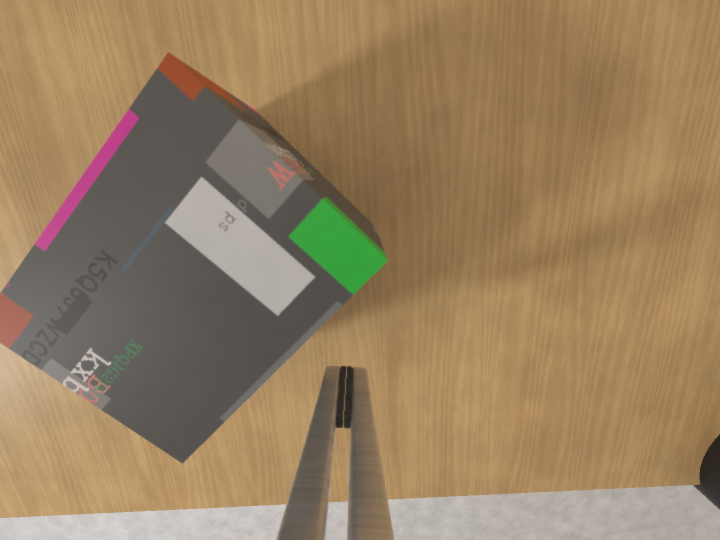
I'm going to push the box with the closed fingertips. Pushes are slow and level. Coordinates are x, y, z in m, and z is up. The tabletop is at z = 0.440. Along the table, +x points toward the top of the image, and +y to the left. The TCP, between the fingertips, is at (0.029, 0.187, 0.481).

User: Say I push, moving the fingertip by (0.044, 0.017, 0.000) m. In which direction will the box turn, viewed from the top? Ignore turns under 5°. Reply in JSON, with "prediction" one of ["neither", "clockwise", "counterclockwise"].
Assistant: {"prediction": "counterclockwise"}

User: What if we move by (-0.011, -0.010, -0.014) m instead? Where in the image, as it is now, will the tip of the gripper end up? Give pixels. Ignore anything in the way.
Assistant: (368, 373)

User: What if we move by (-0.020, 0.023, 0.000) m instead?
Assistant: (294, 411)

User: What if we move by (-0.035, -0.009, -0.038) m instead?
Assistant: (365, 386)

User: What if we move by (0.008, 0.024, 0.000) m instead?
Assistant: (287, 354)

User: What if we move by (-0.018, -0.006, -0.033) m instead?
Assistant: (359, 364)
